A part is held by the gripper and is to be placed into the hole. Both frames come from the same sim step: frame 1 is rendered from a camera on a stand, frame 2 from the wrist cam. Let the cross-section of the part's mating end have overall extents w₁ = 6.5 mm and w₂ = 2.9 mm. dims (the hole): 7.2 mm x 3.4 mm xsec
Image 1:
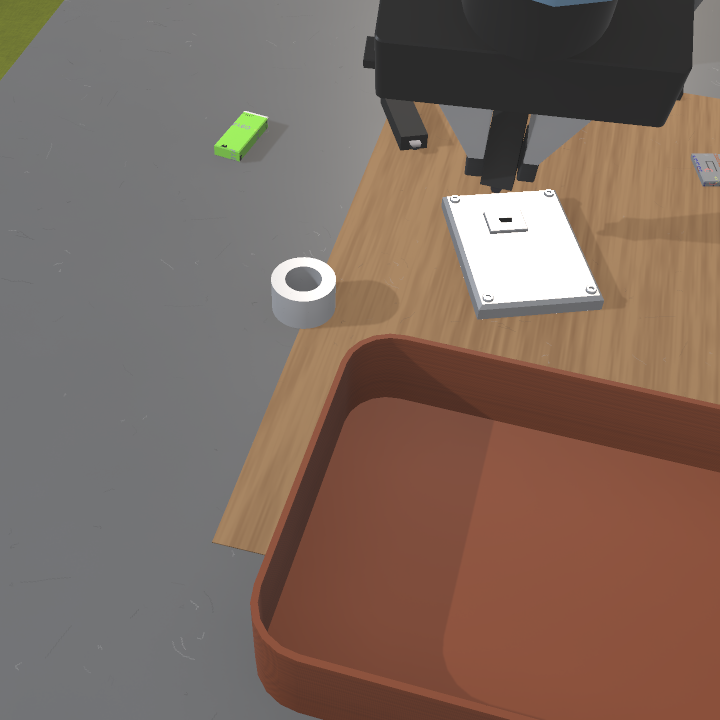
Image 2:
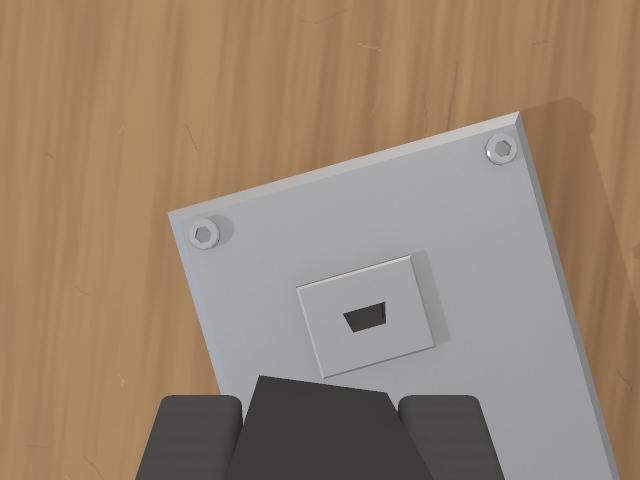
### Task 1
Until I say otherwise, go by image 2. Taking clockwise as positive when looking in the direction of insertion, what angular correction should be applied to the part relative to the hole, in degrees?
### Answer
-24°
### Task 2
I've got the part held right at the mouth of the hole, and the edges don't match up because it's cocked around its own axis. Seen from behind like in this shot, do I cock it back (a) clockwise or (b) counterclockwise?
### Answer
b
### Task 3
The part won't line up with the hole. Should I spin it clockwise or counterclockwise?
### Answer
Spin it 24° counterclockwise.
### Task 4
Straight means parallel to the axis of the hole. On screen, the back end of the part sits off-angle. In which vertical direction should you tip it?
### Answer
Down
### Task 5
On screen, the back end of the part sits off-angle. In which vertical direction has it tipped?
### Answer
Up
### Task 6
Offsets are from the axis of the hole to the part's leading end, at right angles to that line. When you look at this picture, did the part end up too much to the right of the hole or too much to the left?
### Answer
left
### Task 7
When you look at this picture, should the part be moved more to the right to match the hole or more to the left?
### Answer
right
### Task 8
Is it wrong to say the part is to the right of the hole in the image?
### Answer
Yes
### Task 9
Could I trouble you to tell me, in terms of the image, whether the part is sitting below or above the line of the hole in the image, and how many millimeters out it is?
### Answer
Below, 8 mm
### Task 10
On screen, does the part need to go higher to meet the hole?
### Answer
Yes
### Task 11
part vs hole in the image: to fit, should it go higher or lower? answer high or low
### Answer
high
